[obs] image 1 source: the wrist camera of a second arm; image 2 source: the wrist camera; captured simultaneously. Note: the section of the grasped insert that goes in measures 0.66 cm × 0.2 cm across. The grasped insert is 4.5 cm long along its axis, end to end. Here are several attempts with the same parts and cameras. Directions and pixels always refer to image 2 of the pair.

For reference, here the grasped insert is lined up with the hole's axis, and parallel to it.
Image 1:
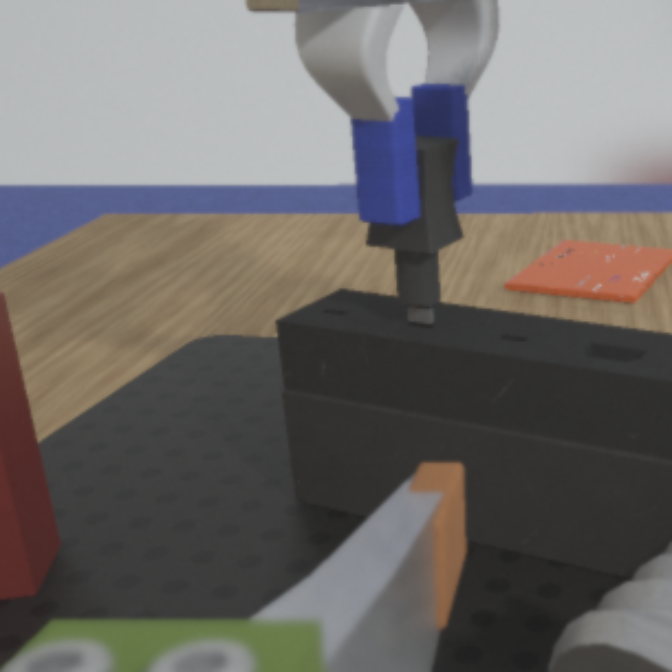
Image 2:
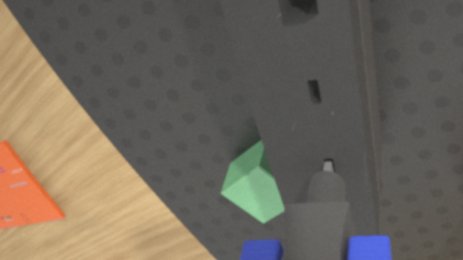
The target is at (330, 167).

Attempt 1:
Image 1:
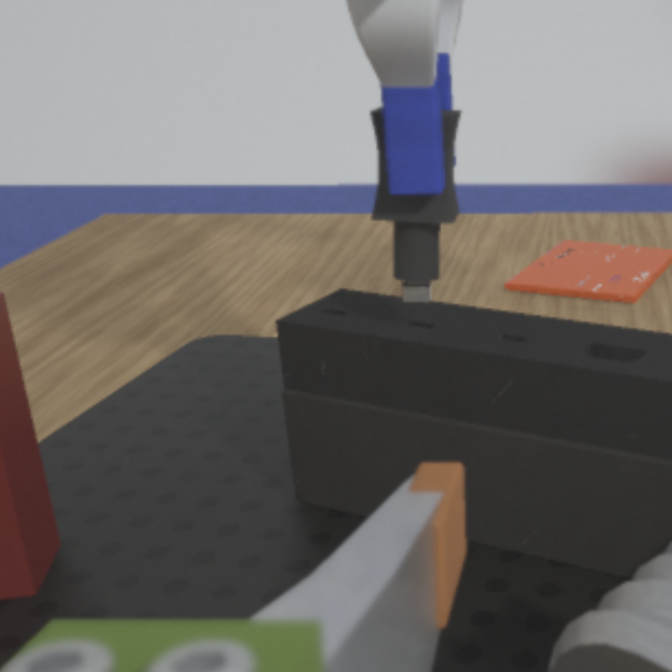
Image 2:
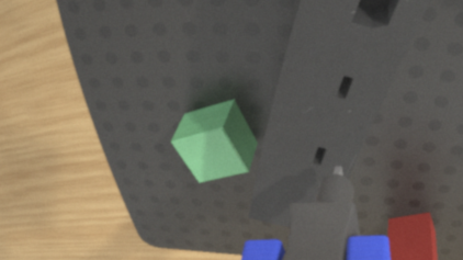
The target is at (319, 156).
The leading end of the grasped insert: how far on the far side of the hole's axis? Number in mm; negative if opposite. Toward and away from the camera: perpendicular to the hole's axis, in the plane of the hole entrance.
-2.0

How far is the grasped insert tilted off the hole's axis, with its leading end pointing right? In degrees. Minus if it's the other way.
4

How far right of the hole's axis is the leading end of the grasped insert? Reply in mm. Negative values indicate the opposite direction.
6.6
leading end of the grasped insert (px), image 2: (339, 174)

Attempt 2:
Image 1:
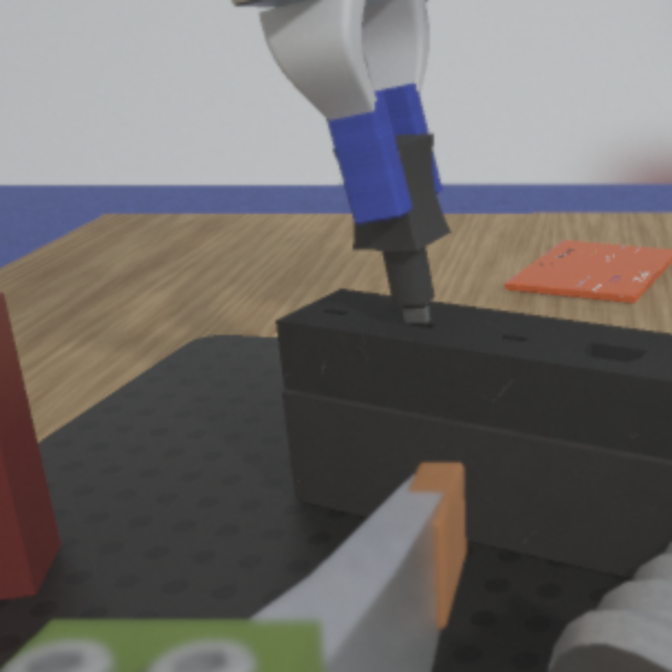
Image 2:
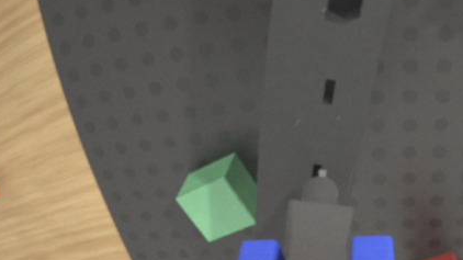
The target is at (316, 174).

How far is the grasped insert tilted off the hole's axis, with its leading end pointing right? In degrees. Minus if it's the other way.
-2

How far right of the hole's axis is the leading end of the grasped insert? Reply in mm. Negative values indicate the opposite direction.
1.6
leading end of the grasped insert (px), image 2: (321, 178)

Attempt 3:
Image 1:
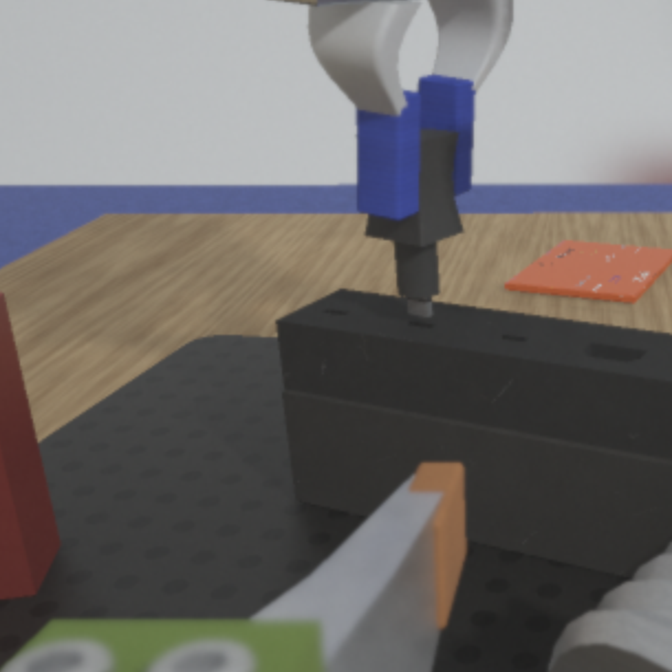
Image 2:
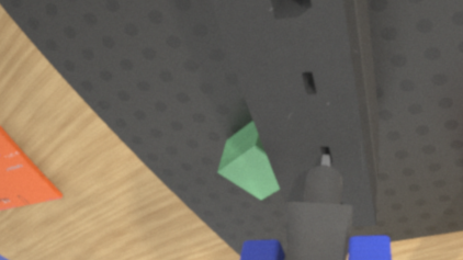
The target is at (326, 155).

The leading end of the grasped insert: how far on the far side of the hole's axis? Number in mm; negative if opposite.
-0.1

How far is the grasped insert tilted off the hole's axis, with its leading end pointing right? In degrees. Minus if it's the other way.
0

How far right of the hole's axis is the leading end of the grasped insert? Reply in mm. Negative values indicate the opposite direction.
0.1
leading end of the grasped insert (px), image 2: (326, 162)

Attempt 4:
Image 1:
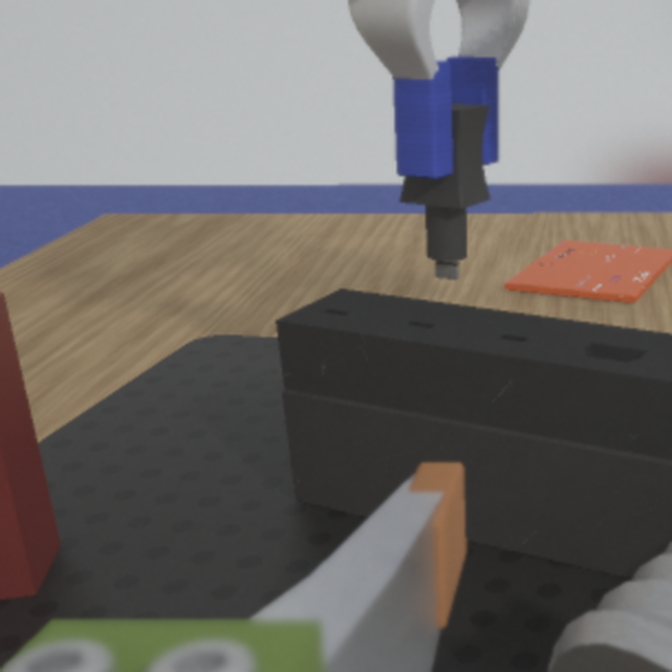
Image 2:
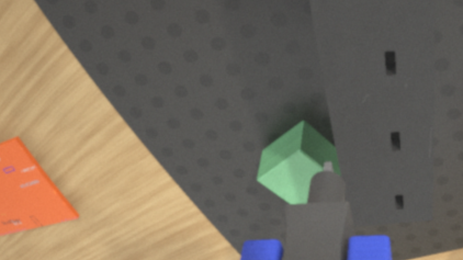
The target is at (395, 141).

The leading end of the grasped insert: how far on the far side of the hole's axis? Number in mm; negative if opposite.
4.5

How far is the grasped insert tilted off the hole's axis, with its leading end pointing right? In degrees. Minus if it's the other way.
3

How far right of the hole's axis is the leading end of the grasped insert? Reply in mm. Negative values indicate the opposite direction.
-18.8
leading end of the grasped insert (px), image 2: (329, 170)

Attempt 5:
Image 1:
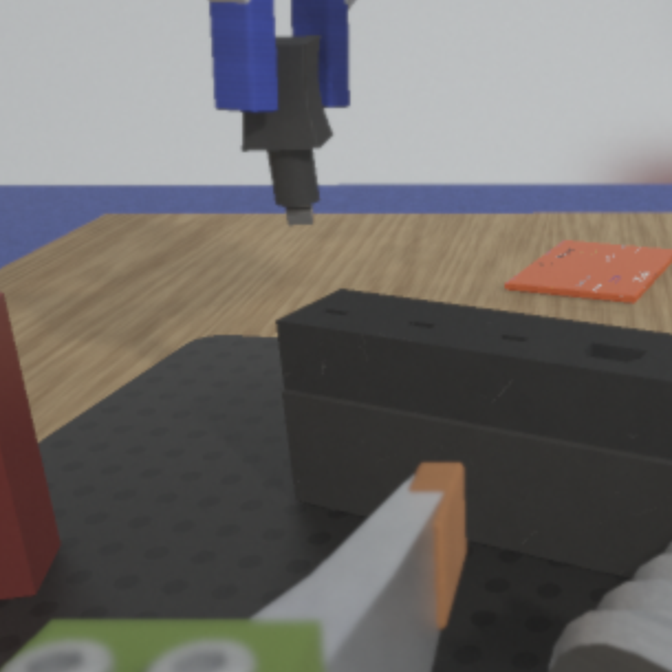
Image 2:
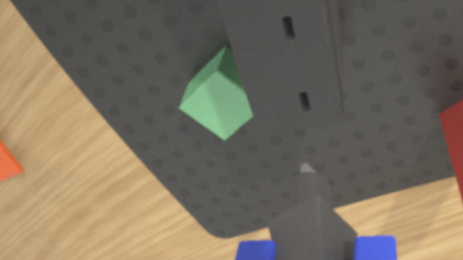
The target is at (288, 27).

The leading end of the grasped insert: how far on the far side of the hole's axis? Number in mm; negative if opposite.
31.9

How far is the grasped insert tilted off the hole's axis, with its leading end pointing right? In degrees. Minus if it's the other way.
-3

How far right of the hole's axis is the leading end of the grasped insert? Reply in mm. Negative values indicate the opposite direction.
9.4
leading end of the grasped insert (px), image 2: (309, 170)
